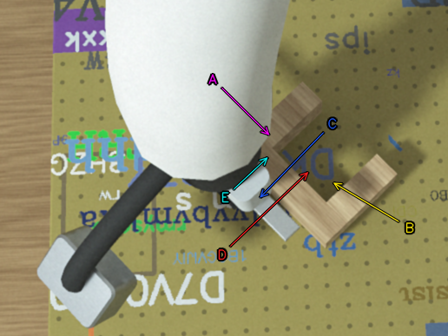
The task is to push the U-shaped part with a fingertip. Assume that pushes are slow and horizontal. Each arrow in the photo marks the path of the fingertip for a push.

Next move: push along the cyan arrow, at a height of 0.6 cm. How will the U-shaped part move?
It slides, and turns clockwise by about 15° (seen from above).
